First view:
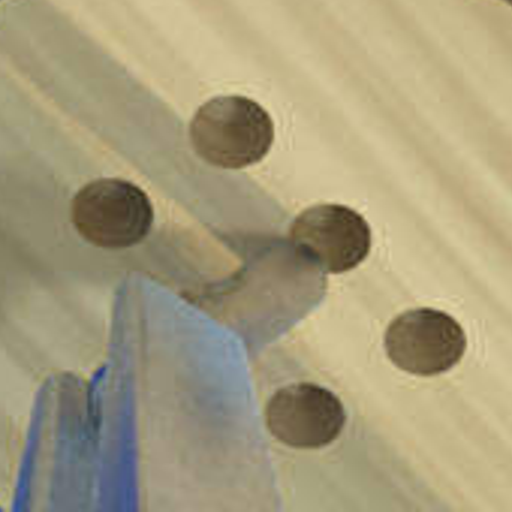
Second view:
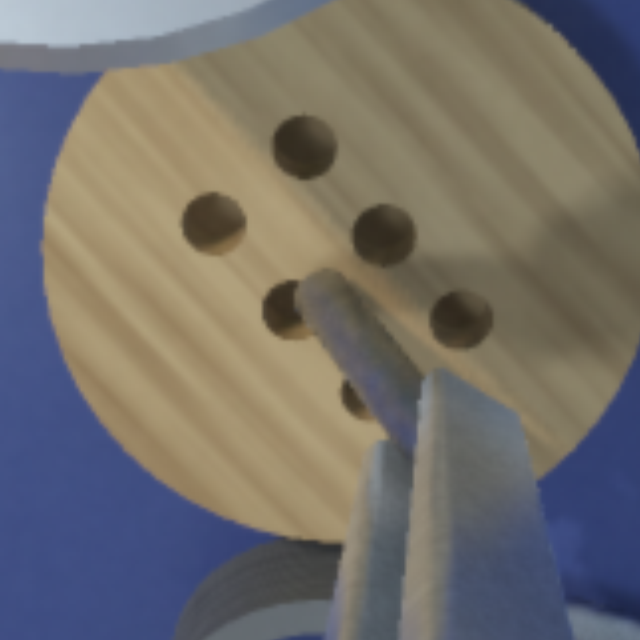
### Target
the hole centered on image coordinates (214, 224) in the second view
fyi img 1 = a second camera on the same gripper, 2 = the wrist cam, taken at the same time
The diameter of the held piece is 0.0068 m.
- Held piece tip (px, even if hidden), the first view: (296, 274)
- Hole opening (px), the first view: (424, 342)
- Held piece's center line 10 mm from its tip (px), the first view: (251, 309)
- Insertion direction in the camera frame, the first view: [0.08, -0.35, 0.93]
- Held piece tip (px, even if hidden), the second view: (318, 290)
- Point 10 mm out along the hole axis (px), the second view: (208, 250)
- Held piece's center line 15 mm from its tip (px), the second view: (373, 363)
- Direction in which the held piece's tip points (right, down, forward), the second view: [-0.46, -0.36, 0.81]
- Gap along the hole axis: 1.4 mm
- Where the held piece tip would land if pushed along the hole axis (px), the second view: (318, 286)
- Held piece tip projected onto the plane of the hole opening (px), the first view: (296, 265)
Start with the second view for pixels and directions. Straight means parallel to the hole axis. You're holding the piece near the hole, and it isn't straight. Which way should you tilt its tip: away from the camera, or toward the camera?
away
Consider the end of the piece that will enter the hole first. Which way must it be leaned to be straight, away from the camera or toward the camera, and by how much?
Away from the camera, 12.8°
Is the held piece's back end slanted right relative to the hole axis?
Yes
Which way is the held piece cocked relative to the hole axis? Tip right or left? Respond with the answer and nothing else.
Left
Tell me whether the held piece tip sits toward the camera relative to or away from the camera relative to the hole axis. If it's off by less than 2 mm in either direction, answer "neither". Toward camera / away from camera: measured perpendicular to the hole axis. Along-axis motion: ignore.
Away
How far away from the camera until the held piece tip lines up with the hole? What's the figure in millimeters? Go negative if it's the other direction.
-6.0
